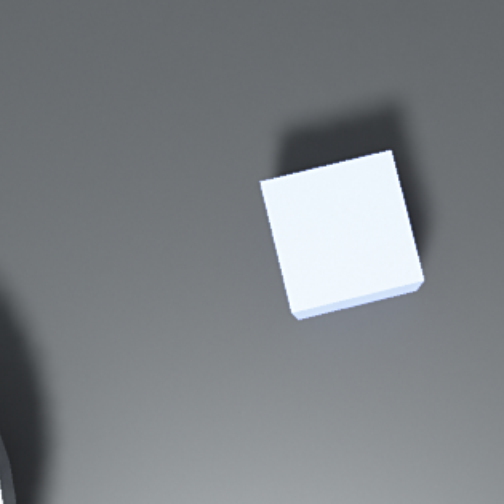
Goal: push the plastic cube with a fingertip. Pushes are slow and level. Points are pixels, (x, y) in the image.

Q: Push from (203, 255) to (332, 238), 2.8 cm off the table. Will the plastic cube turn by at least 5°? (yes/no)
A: no
